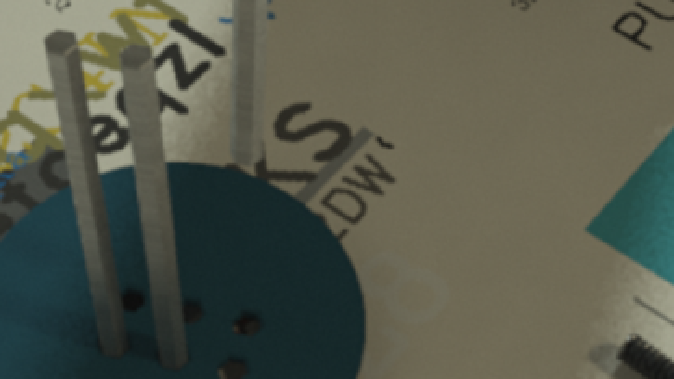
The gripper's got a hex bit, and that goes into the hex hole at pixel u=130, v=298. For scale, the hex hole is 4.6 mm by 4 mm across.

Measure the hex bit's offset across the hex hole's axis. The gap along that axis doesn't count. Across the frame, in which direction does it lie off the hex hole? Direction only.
right

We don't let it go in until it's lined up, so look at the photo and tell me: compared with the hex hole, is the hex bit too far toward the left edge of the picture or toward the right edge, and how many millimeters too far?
Toward the right edge, 17.8 mm

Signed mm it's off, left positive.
-17.8 mm

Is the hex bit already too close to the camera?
Yes

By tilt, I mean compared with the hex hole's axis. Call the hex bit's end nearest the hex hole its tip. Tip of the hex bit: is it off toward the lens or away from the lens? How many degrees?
Toward the lens, 3°

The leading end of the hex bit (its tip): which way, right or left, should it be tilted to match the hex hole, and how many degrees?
Right, 3°

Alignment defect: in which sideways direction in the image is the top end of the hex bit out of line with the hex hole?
Right

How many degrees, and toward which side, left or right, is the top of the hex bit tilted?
3 degrees, right
